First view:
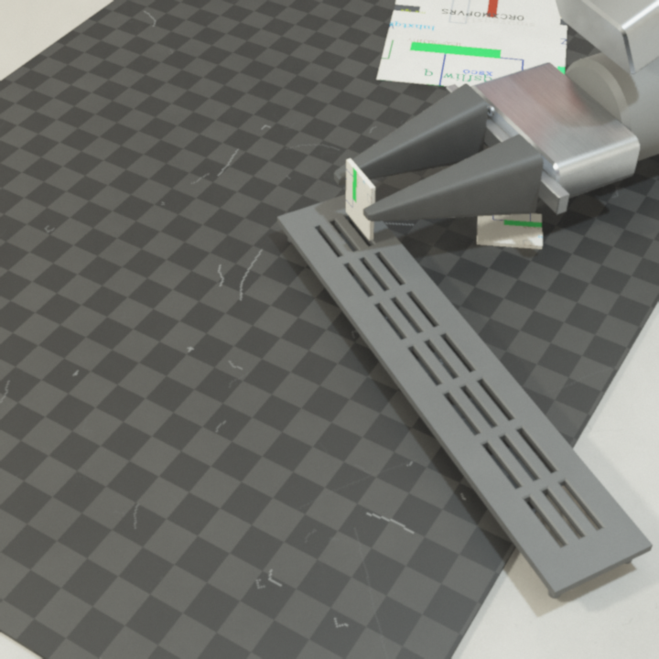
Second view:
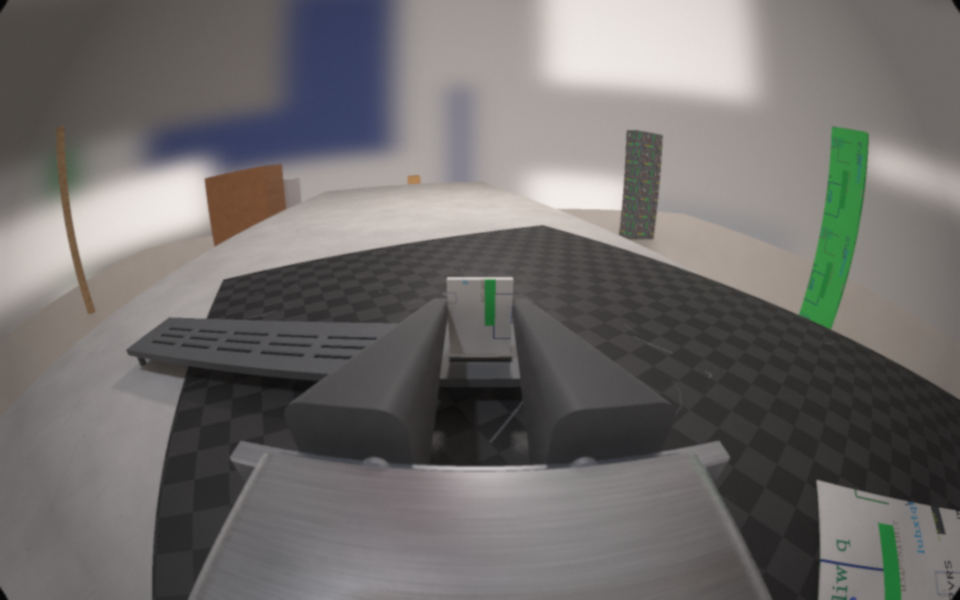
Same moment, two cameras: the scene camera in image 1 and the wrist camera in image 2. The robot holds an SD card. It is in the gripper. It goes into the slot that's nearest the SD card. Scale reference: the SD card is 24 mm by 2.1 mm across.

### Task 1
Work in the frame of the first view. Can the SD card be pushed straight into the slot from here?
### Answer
Yes. It's lined up and straight, so guide it straight in.
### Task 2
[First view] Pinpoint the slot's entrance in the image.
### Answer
(359,229)
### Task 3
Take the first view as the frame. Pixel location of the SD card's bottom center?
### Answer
(359,225)
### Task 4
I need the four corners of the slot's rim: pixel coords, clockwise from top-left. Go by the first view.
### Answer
(344,215), (350,213), (374,243), (368,245)
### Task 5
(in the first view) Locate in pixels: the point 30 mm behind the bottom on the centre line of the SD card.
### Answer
(360,176)
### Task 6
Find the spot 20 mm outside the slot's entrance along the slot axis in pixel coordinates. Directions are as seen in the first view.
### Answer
(360,197)
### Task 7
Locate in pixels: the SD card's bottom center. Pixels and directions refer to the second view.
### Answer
(479,353)
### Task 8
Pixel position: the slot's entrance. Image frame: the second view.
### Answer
(480,359)
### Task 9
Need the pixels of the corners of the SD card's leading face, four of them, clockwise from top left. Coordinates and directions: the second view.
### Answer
(450,352), (509,352), (510,354), (449,354)
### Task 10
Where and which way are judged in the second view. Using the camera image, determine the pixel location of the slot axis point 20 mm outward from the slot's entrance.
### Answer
(480,315)
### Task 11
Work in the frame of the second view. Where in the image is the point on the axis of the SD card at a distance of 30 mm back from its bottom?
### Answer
(479,283)
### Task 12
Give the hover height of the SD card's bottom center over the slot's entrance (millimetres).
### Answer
3 mm
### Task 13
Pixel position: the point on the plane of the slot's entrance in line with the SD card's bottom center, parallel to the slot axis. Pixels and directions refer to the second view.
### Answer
(479,359)
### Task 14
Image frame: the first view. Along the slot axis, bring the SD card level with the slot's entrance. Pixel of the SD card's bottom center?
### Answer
(359,229)
